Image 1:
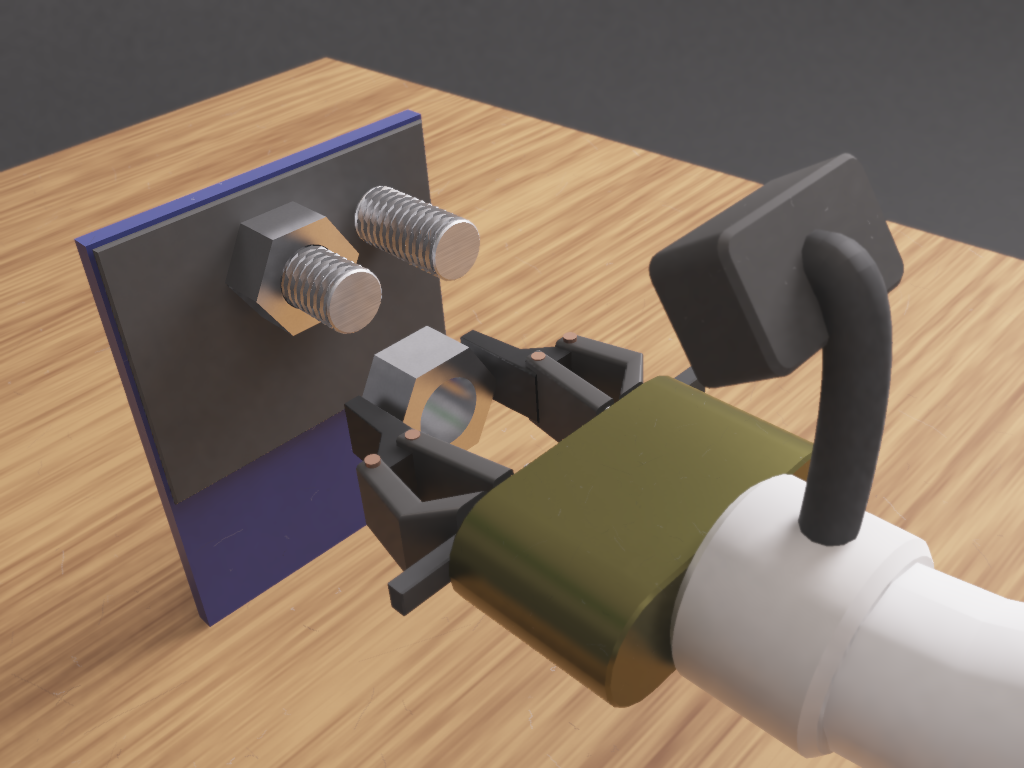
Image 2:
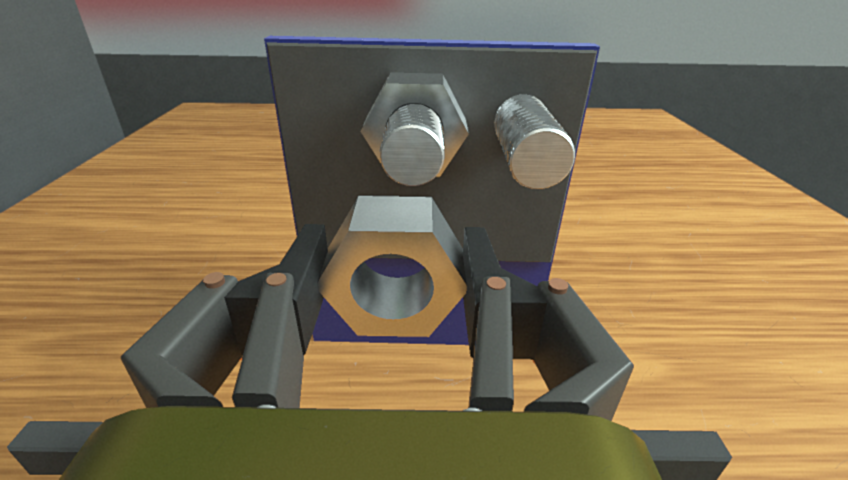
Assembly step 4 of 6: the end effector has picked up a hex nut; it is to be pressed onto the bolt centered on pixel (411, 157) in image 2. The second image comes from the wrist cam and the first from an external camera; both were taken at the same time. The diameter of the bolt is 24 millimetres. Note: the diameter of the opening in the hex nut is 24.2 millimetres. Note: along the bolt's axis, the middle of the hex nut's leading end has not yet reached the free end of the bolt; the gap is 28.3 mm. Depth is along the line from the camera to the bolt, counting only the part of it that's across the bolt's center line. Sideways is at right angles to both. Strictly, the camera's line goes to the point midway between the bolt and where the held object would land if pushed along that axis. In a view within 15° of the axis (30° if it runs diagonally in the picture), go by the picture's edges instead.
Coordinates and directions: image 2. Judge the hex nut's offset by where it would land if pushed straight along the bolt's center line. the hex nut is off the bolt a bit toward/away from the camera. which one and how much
away, 21 mm

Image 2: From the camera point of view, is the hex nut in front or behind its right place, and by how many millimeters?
Behind, 21 mm

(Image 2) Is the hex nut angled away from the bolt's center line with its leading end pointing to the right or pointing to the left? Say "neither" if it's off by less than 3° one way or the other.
neither
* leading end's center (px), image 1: (407,388)
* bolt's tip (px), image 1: (355,302)
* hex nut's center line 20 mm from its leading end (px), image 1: (448,411)
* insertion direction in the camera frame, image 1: [-0.70, -0.38, 0.60]
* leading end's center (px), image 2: (396,248)
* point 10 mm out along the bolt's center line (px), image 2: (410,168)
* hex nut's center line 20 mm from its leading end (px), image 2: (392,287)
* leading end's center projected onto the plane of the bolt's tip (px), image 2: (401,207)
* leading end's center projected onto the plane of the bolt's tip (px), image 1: (355,357)

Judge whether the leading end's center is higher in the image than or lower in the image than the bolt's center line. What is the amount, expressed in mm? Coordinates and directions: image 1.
lower, 17 mm

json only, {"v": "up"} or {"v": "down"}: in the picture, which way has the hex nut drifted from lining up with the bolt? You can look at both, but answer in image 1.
{"v": "down"}
